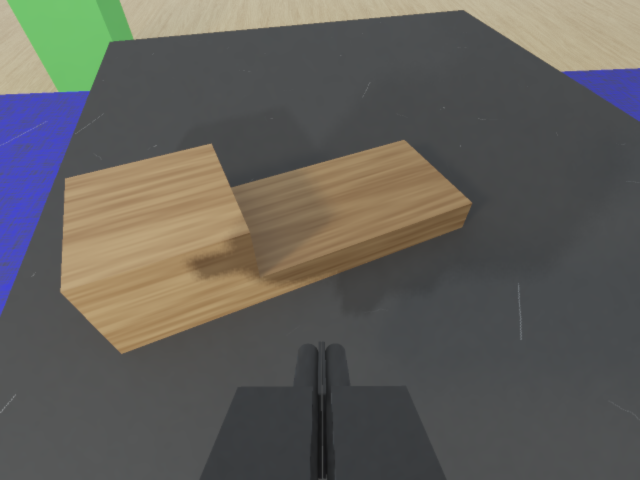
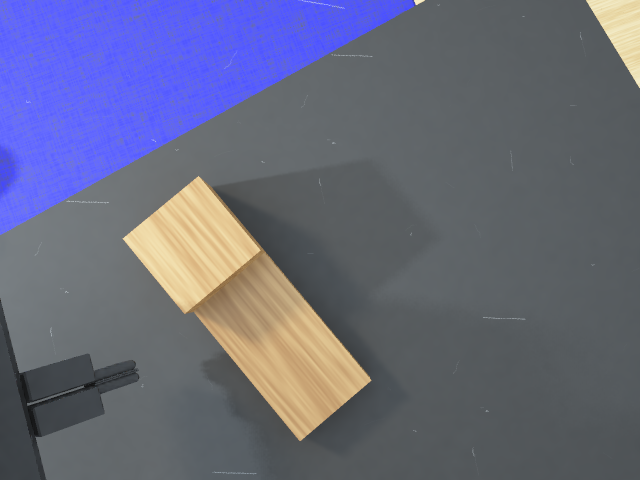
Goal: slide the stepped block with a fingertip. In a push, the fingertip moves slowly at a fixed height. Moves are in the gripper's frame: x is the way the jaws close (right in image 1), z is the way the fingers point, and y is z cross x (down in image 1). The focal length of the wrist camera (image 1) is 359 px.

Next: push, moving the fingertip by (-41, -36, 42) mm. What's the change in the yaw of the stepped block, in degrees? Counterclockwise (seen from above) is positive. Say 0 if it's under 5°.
-14

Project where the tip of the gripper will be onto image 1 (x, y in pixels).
(216, 235)

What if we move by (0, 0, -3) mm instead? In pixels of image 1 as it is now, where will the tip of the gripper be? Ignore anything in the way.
(321, 380)
